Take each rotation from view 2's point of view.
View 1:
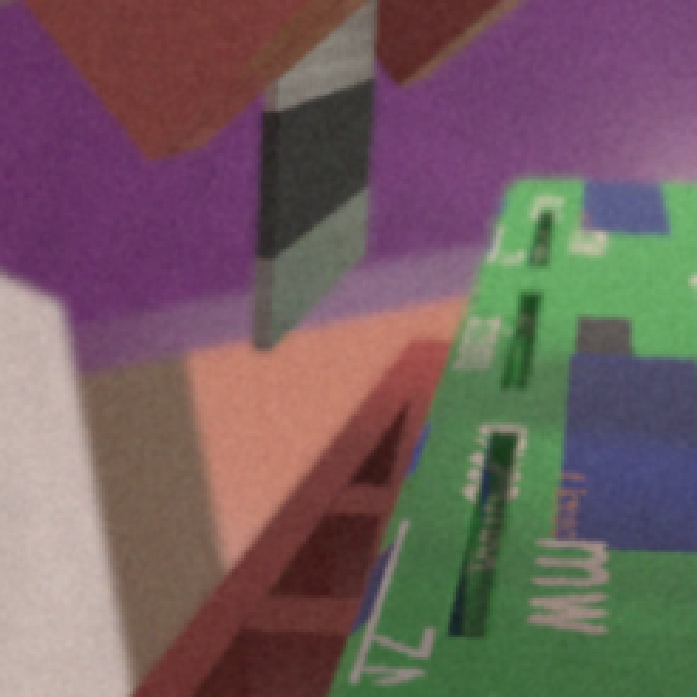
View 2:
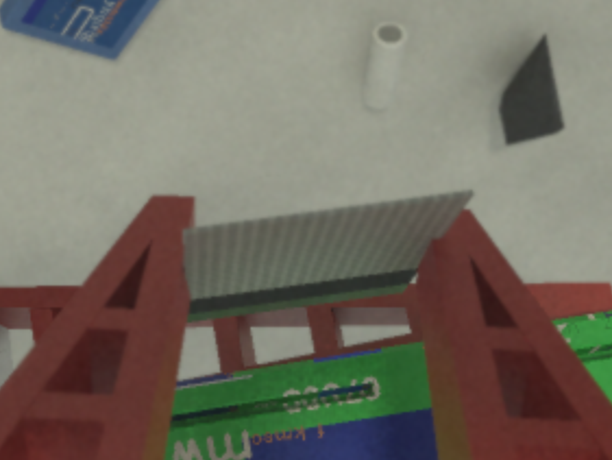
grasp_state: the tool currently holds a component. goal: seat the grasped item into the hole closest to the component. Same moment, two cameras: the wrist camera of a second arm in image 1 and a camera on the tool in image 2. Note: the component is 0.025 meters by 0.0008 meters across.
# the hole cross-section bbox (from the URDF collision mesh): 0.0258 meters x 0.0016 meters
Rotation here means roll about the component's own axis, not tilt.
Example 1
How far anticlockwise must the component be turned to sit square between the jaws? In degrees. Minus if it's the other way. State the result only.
-12
